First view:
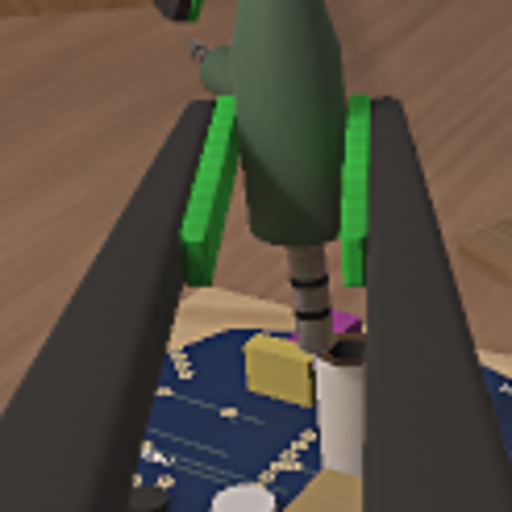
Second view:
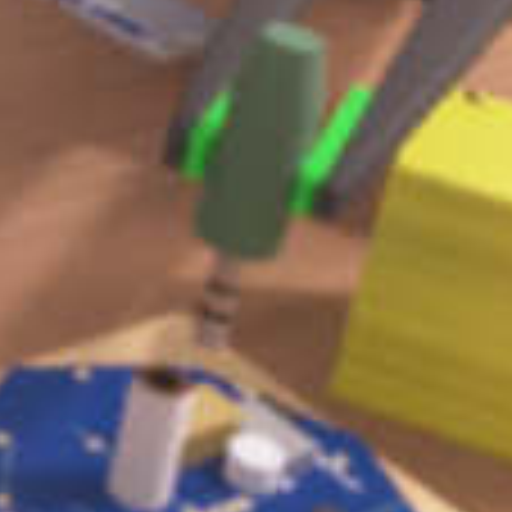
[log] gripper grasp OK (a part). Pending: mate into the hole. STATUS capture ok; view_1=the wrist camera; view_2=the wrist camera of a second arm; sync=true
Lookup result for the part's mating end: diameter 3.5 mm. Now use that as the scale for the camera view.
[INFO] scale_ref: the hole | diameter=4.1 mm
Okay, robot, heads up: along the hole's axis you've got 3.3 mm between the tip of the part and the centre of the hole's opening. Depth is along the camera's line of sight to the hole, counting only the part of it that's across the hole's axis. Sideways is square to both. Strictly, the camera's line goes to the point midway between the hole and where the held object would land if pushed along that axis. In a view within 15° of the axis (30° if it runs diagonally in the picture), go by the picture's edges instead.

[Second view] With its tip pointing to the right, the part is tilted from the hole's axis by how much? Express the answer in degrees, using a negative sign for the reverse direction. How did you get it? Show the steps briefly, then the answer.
Tip at (205, 343)
30 mm back along its center line: (273, 106)
If it were straight, that would be at (263, 103)
The difference has a component of 10.7 px to the right
At about 9.94 px/mm, that's 10.7 / 9.94 = 1.1 mm
Its back end leans asin(1.1 / 30) = 2° that way, so its tip points to the left
Answer: -2
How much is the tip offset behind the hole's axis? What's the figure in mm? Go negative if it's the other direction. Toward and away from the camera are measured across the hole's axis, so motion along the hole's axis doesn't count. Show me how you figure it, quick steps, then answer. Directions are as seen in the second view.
The second view: tip at (205, 343), hole at (163, 381)
The first view: tip at (316, 348), hole at (348, 349)
Let g be the gap along the axis, d the offset away from the second view's camera, and s the offset to the right in the second view
s ≈ 3.5 mm
In the second view it looks 5.2 mm out along the axis: 0.84 g + 0.54 d - 0.01 s = 5.2
In the first view it looks 0.2 mm out along the axis: 0.84 g - 0.53 d - 0.06 s = 0.2
Solving: g = 3.3 mm, d = 4.5 mm
Answer: 4.5
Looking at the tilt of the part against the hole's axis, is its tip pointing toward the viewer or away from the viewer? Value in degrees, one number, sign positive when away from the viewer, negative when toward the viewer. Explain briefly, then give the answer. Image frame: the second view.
If it were straight, the part would be seen about 59° from end-on
It's seen about 58° from end-on
Its back end leans 59 - 58 = 1° toward the viewer, so its tip points away from the viewer
Answer: 1
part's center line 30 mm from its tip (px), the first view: (286, 63)
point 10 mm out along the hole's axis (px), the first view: (343, 264)
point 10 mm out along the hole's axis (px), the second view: (181, 304)
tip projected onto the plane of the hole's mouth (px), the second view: (199, 368)
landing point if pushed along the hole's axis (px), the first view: (318, 376)
